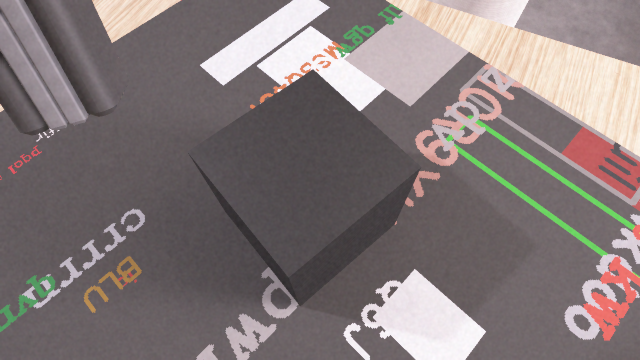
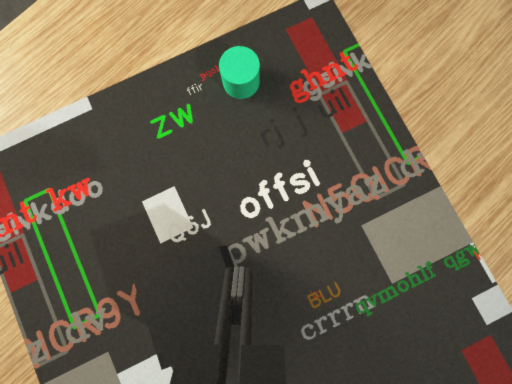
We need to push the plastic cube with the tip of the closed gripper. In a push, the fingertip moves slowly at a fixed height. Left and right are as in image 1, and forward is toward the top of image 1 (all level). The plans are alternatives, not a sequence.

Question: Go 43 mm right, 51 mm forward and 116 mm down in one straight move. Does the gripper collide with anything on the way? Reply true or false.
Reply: true

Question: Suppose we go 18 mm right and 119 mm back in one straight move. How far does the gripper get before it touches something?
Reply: All the way

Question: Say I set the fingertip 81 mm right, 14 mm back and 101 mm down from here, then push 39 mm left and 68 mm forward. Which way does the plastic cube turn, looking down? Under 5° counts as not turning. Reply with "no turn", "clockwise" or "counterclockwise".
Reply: counterclockwise

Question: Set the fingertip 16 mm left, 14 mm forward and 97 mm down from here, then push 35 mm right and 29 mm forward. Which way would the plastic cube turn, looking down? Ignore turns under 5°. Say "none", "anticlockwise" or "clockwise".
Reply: clockwise

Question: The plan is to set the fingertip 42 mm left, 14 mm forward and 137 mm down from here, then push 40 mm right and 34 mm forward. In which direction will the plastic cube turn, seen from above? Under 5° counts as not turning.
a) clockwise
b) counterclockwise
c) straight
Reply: a

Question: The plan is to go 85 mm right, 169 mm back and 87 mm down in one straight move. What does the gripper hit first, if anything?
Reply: Nothing

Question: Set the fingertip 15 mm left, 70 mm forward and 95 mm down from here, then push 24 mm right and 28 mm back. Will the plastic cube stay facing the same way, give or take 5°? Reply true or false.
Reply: false

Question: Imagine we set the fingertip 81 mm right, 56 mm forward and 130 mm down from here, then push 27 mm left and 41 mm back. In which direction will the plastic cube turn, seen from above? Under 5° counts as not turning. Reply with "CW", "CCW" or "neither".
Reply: CW

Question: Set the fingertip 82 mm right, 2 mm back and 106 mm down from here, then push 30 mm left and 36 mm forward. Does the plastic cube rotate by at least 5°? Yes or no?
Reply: Yes
